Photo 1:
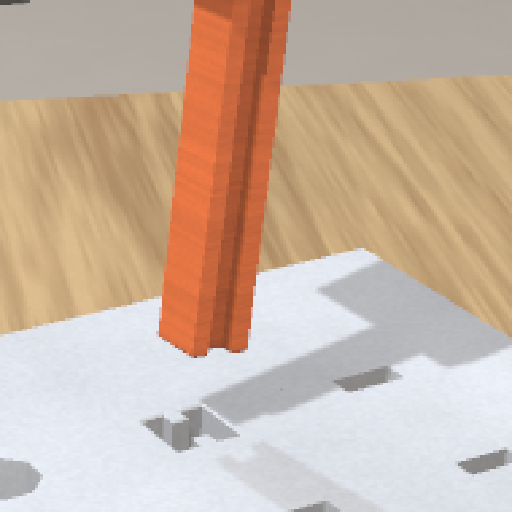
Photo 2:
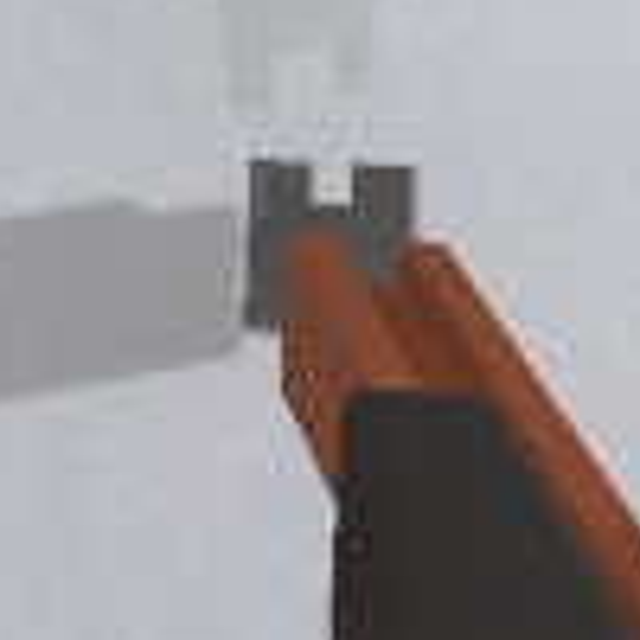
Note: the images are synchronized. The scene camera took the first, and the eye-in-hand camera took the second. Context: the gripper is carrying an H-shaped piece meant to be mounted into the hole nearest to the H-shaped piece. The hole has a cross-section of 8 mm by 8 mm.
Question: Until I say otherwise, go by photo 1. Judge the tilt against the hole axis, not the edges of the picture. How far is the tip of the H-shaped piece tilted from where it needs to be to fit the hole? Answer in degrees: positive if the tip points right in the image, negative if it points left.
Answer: -5°
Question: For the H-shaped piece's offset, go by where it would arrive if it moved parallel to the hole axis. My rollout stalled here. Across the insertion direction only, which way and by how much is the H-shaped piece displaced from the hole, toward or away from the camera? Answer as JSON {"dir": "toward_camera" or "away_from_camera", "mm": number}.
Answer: {"dir": "away_from_camera", "mm": 1}
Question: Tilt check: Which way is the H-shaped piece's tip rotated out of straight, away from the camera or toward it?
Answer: The tip is rotated 7° toward the camera.
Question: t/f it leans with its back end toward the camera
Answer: false
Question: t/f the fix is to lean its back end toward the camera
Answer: true
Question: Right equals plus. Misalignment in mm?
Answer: 1 mm
